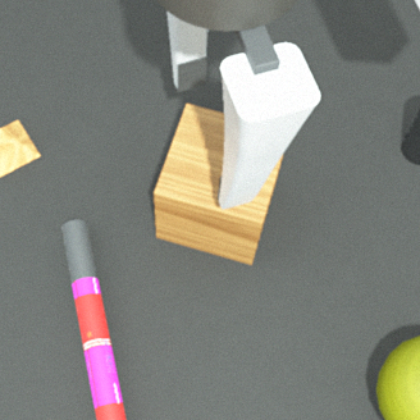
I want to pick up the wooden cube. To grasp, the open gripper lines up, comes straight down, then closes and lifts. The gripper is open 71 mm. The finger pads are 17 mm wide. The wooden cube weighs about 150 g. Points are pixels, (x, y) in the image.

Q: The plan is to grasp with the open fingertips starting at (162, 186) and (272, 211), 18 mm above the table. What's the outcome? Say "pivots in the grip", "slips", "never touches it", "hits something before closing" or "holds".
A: holds
